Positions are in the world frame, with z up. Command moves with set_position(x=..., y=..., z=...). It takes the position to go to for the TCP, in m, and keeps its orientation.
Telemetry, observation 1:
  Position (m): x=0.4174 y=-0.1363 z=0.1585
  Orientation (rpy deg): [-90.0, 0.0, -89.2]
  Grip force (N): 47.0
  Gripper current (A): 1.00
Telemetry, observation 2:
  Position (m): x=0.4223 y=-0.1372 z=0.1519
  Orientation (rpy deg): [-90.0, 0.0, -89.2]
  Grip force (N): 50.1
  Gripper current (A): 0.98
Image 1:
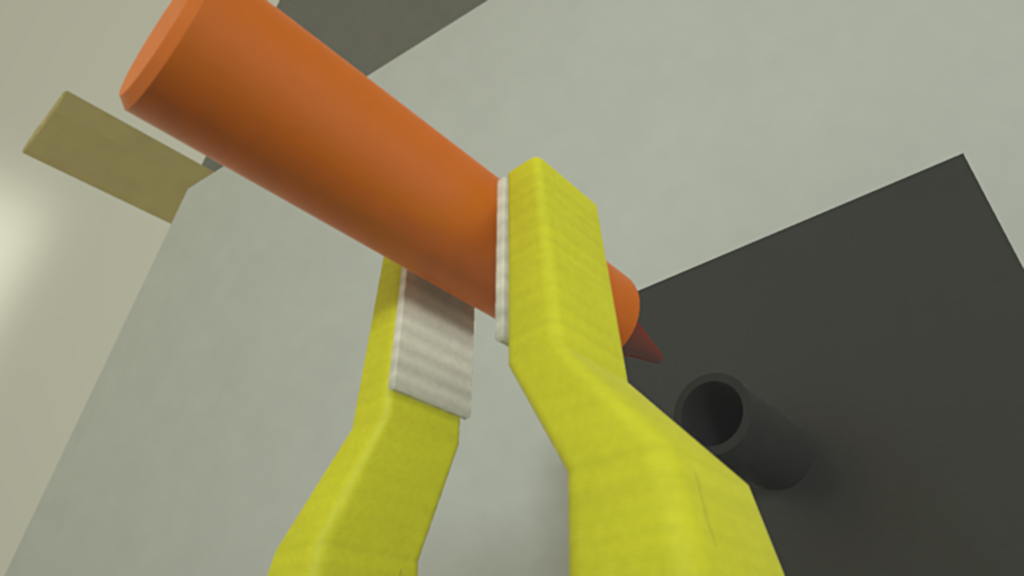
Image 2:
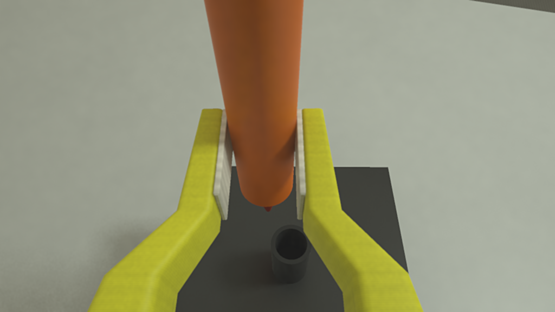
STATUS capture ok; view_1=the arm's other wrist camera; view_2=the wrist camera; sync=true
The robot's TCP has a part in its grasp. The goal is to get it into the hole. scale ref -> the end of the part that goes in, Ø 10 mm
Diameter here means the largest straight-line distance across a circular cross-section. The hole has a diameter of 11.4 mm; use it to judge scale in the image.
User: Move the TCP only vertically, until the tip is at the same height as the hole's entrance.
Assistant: set_position(x=0.4223, y=-0.1372, z=0.1517)
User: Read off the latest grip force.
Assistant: 50.1 N
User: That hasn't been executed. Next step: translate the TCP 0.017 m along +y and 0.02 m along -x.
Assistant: set_position(x=0.4023, y=-0.1202, z=0.1519)
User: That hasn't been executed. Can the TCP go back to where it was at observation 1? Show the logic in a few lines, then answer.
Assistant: Now at x=0.4223 y=-0.1372 z=0.1519
Move by x=-0.0049 y=0.0009 z=0.0066
x: 0.4223 - 0.0049 = 0.4174
y: -0.1372 + 0.0009 = -0.1363
z: 0.1519 + 0.0066 = 0.1585
=> set_position(x=0.4174, y=-0.1363, z=0.1585)
